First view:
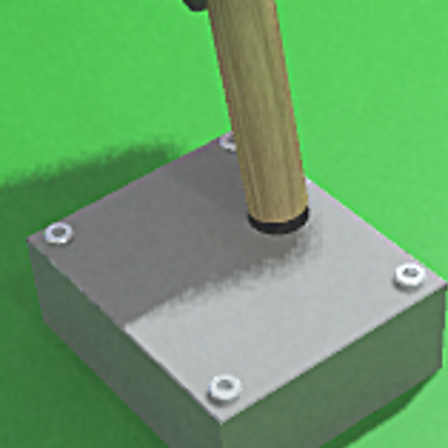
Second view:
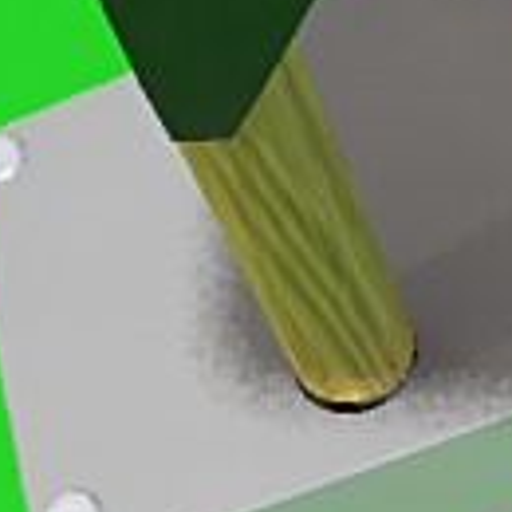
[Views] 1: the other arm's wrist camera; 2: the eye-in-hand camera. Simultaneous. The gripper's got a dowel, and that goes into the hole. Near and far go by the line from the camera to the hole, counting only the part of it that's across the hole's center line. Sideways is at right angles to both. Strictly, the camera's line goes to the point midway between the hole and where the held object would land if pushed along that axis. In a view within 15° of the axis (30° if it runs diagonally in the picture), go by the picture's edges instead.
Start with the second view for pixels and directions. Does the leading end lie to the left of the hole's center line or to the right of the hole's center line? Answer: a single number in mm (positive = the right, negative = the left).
0
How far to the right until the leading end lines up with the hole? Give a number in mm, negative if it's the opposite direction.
0
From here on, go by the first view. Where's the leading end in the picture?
(277, 203)
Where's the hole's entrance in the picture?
(278, 214)
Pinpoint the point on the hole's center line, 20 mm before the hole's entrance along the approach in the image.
(275, 141)
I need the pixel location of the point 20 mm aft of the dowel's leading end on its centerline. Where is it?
(264, 128)
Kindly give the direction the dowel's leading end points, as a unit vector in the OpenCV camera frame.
[0.18, 0.68, 0.71]
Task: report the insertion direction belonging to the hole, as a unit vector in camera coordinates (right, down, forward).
[0.07, 0.67, 0.74]
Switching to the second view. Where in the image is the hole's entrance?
(355, 354)
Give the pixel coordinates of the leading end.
(353, 346)
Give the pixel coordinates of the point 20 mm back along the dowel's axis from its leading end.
(305, 244)
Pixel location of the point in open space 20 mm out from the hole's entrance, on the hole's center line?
(294, 271)
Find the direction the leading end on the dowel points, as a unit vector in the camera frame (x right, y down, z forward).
[0.29, 0.48, 0.83]
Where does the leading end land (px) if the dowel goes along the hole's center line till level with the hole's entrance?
(360, 356)
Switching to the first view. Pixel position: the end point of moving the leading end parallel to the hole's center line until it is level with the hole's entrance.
(278, 212)
